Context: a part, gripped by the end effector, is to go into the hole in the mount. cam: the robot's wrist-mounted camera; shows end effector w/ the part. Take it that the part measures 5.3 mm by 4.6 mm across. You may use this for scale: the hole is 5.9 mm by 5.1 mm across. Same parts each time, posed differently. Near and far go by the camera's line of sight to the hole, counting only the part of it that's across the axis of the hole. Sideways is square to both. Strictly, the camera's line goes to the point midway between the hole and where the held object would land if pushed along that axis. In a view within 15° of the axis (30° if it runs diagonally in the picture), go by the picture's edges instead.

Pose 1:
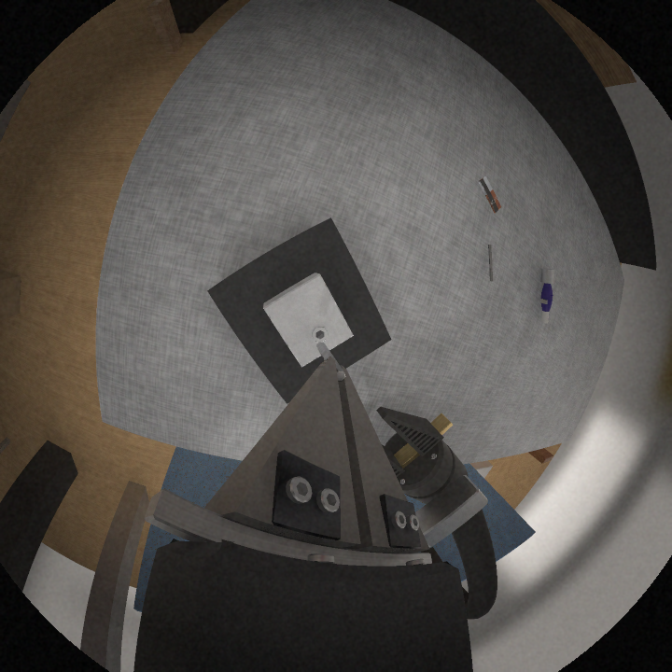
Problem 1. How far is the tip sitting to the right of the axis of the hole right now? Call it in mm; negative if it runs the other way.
-2
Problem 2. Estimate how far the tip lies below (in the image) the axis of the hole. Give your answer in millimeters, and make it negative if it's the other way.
+3
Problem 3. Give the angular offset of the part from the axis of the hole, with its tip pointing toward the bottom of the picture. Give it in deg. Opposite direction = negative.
-0.1
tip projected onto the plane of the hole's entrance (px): (316, 339)

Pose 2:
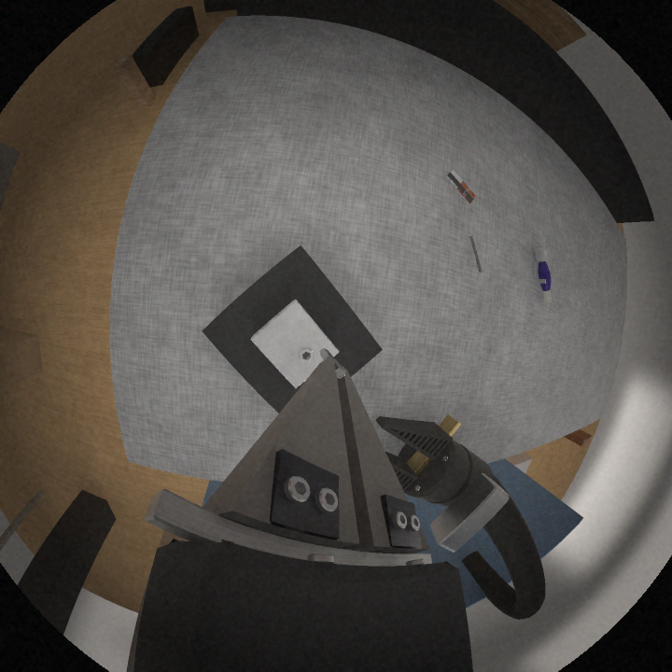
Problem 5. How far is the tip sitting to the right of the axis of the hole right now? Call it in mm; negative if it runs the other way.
+8
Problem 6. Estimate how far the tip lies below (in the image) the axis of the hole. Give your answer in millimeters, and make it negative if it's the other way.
-7
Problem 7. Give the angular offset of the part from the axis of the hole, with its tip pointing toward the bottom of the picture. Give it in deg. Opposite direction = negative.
0.0
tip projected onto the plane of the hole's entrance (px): (318, 345)

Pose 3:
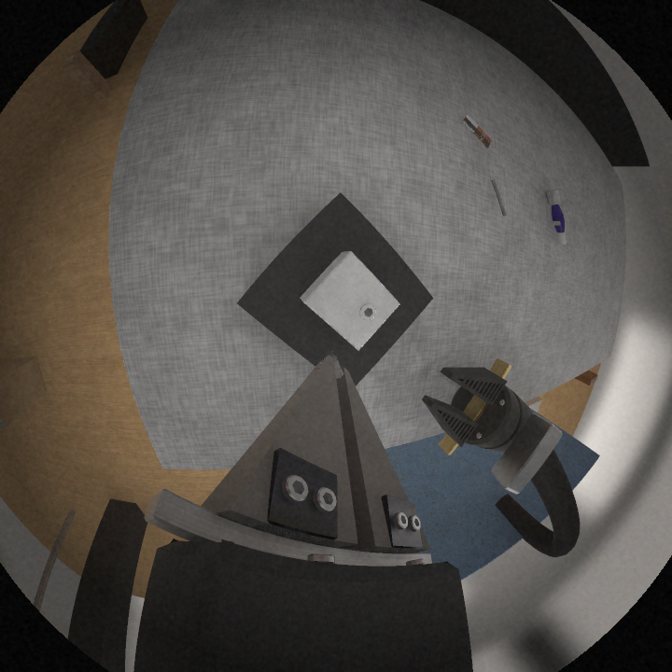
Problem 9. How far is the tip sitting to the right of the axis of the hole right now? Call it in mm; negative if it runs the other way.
-23
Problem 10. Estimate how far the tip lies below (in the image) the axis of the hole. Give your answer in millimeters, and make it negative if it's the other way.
+23
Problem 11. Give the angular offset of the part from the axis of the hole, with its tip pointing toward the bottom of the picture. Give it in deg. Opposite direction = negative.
+9.3
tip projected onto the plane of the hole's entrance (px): (329, 353)

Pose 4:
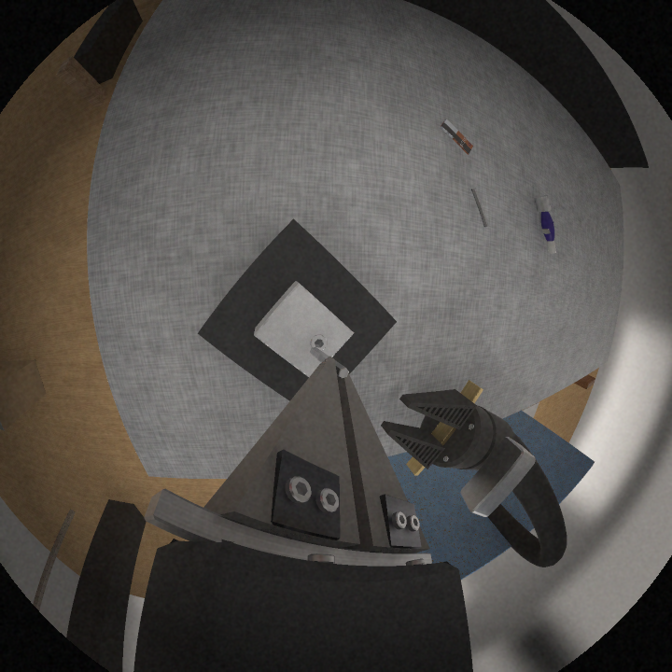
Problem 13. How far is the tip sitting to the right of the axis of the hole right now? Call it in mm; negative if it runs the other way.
-5
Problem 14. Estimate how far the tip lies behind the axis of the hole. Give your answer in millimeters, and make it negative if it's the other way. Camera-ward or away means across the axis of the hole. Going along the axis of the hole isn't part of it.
0
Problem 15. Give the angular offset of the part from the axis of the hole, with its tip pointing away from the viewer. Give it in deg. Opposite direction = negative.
+1.2
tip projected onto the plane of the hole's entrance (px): (312, 348)

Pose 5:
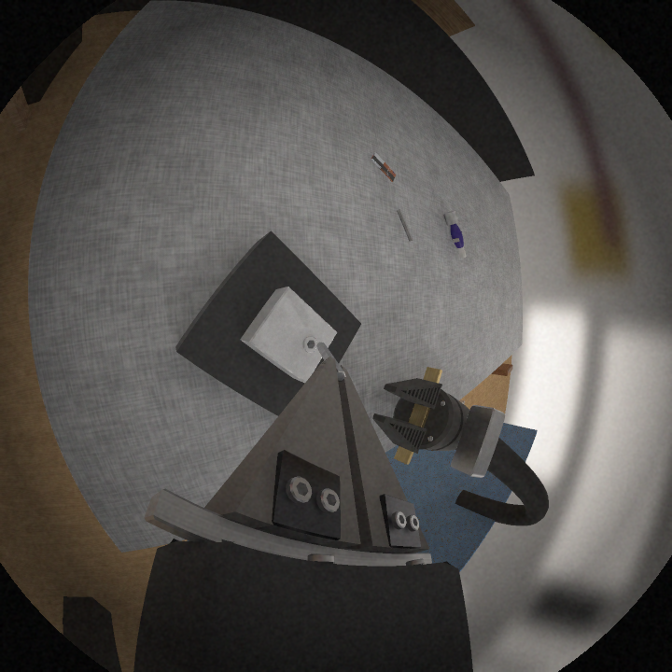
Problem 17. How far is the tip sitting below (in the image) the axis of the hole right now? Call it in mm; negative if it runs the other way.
0
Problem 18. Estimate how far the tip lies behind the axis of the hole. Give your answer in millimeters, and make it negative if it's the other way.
0
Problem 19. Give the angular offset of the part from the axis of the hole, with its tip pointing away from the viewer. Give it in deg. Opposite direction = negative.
+19.8
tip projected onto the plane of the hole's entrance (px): (311, 344)

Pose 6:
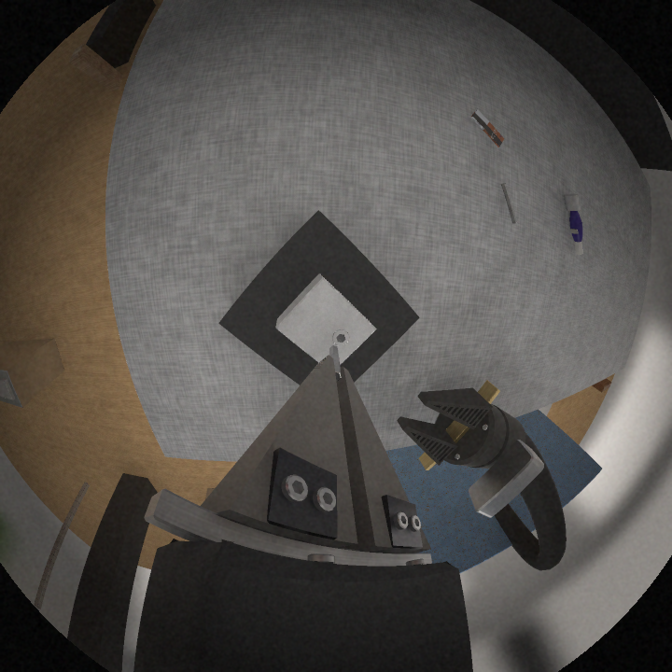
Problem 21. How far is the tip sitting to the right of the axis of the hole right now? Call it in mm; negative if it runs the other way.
-6
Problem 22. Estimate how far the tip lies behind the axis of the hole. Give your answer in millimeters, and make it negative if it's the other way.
+3
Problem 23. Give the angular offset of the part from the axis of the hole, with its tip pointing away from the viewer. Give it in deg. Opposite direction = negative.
+10.9
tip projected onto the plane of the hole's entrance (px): (332, 346)

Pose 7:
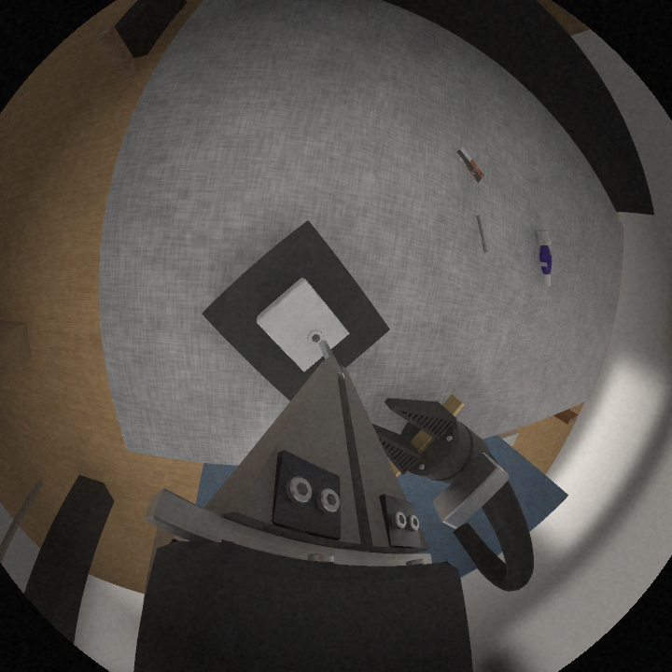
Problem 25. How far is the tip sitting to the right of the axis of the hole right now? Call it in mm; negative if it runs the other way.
+1
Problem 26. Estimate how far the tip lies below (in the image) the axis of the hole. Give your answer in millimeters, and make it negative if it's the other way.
-1
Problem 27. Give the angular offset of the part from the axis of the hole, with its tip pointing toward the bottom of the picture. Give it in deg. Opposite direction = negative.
-2.3
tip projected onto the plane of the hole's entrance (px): (318, 336)
